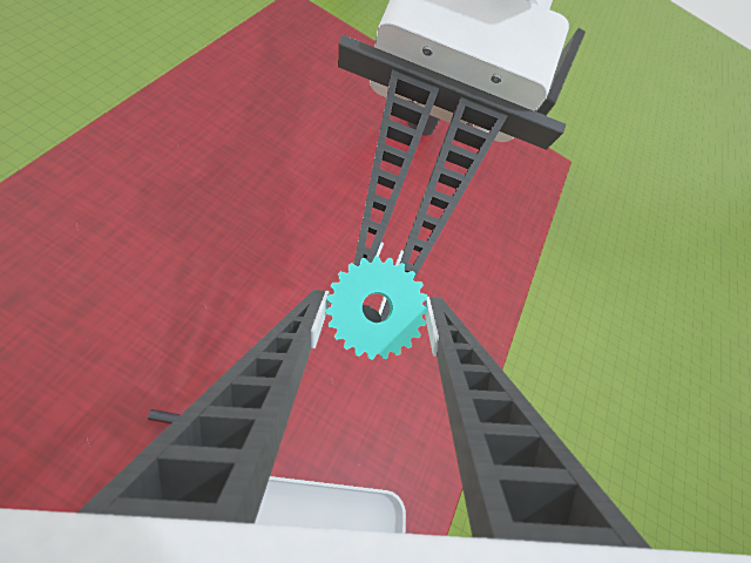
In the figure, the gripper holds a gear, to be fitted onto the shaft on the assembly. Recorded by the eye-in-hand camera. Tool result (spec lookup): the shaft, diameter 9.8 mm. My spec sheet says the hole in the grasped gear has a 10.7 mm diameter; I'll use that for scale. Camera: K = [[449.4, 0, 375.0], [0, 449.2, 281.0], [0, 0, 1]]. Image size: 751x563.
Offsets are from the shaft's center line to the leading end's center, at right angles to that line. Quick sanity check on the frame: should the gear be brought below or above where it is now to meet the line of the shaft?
Below
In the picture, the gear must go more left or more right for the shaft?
More left
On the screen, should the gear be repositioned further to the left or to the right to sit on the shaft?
It should be repositioned further to the left.
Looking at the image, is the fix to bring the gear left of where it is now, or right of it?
The fix is to bring it left.
